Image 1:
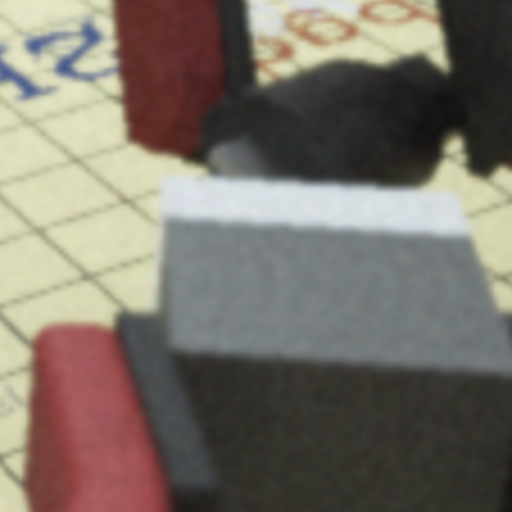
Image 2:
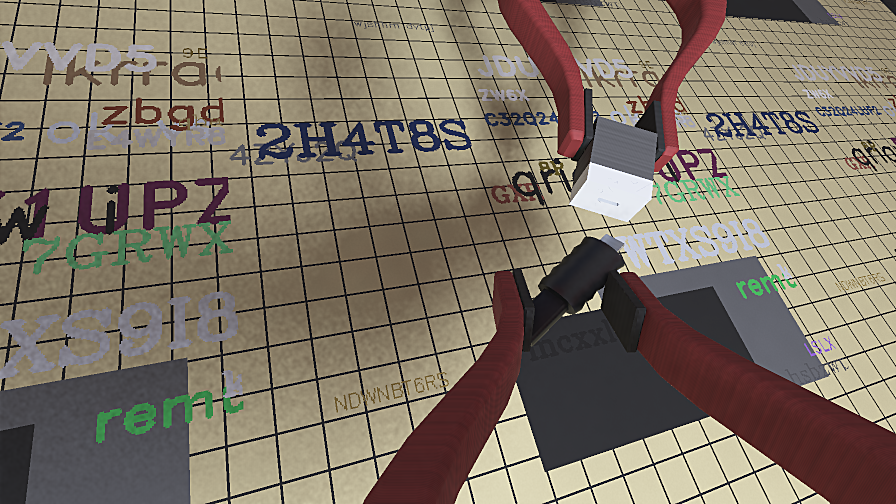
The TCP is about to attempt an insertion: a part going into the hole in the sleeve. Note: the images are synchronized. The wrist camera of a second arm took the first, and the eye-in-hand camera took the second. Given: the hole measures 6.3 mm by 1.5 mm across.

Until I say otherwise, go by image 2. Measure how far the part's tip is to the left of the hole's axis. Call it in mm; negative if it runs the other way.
-3.3
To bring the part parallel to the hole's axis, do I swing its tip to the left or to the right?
Left
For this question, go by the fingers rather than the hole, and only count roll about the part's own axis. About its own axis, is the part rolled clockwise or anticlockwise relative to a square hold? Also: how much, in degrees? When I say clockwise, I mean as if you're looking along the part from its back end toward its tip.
Anticlockwise, 25°
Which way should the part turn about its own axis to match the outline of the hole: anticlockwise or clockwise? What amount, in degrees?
Clockwise, 28°
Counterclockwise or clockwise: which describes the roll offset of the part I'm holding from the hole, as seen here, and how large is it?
Counterclockwise, 28°.
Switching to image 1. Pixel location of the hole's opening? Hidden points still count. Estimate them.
(295, 279)
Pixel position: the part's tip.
(241, 181)
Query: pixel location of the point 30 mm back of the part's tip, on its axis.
(404, 109)
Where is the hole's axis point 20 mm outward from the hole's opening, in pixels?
(272, 162)
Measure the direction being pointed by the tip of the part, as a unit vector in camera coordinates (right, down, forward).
[-0.63, 0.22, -0.74]
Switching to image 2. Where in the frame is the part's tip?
(615, 239)
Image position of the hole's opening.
(608, 201)
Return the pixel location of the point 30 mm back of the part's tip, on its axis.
(542, 313)
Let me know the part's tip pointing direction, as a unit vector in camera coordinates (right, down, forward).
[0.73, -0.64, 0.24]
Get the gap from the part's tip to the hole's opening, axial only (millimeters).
12.6 mm
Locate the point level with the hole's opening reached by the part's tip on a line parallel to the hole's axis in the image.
(620, 202)
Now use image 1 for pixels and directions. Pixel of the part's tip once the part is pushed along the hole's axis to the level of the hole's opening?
(252, 256)
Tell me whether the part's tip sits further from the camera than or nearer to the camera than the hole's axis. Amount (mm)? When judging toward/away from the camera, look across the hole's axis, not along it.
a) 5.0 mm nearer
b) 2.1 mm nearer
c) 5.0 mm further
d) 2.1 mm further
b
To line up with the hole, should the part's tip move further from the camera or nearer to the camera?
Further
